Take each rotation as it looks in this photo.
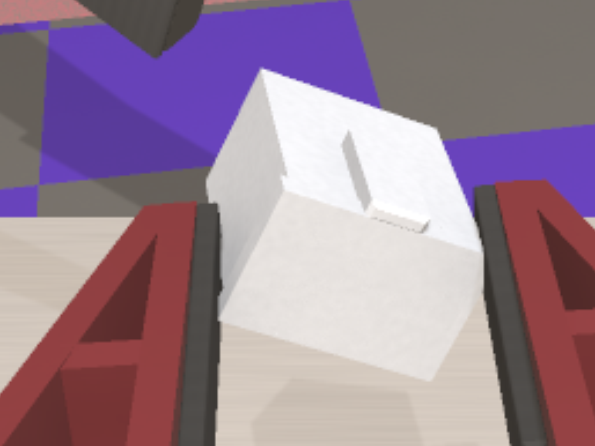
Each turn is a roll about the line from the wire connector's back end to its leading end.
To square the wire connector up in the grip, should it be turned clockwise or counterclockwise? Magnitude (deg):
28° counterclockwise
